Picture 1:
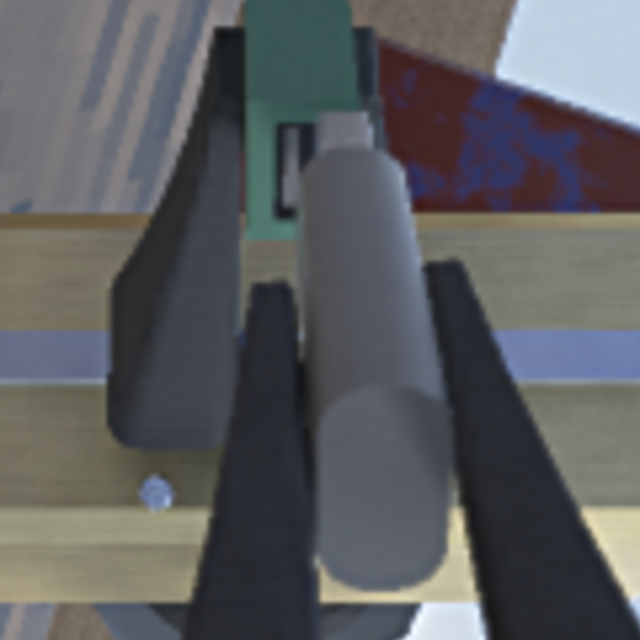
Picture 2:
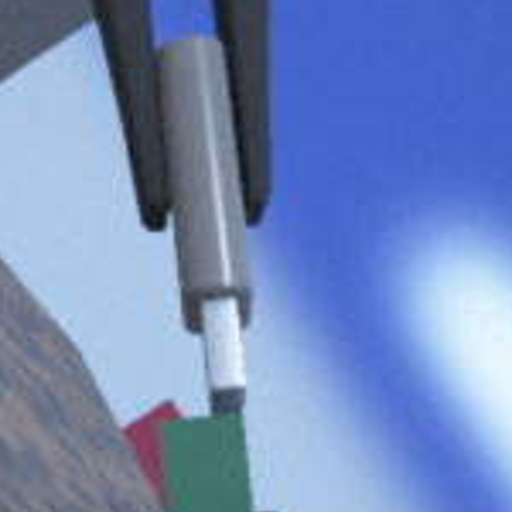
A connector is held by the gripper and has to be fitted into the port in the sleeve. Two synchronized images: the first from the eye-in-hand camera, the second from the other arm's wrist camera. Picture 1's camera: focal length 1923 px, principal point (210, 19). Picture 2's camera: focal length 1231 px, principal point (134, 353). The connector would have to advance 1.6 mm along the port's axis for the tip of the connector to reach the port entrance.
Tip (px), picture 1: (342, 168)
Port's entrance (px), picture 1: (301, 172)
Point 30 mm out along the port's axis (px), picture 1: (314, 421)
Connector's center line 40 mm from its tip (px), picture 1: (374, 420)
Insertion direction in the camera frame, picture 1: [0.00, -0.61, 0.79]
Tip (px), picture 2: (227, 402)
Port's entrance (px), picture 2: (200, 417)
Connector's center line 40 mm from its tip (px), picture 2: (196, 124)
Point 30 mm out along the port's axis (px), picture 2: (175, 182)
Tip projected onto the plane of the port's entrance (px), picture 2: (229, 414)
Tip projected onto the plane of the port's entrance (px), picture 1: (341, 156)
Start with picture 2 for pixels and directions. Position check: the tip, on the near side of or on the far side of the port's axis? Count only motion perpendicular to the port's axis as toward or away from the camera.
Far side
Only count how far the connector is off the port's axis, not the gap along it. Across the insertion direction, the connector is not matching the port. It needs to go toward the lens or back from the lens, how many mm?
Toward the lens, 2.1 mm.
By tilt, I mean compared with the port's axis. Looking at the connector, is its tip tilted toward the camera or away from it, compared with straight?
toward
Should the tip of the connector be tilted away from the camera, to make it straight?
Yes
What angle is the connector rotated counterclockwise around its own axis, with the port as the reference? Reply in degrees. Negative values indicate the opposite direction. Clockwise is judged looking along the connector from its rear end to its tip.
1
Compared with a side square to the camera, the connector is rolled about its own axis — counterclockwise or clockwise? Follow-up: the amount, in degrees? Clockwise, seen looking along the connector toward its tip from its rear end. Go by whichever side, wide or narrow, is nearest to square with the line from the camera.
Counterclockwise, 2°
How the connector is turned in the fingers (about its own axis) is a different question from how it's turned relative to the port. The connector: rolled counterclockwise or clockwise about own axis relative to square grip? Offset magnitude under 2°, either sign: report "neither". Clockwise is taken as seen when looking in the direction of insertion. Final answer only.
Clockwise
